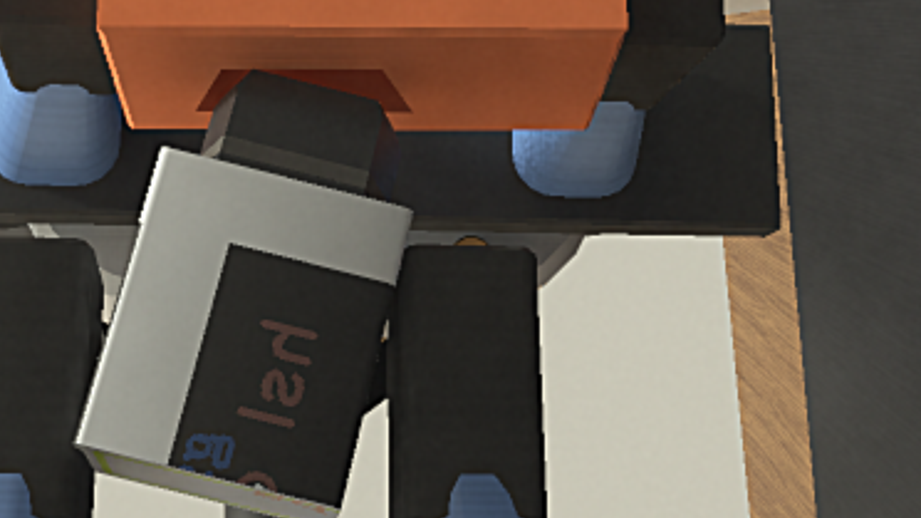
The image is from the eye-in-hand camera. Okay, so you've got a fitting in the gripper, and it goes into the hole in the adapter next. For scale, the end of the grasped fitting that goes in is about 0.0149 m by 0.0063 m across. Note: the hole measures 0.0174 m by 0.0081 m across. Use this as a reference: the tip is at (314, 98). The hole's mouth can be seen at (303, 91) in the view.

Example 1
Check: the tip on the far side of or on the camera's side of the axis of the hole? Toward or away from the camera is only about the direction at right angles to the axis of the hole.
camera's side

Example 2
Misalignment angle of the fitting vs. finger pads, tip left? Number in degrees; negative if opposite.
-14

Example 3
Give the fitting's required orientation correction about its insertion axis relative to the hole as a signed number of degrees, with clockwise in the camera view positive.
-3°

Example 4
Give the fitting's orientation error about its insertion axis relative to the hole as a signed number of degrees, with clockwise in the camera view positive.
3°

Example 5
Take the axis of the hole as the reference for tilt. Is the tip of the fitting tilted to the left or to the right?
The tip is tilted to the right.

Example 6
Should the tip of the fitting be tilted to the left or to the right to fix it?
The tip should be tilted to the left.

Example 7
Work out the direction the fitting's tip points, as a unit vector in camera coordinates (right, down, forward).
[0.23, -0.92, 0.31]

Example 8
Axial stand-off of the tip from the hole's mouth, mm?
2 mm

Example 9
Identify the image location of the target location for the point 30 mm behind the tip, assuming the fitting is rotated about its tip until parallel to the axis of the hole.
(312, 497)

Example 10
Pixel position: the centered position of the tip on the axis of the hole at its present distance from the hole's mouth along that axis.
(303, 112)

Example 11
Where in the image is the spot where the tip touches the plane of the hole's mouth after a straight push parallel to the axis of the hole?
(314, 76)
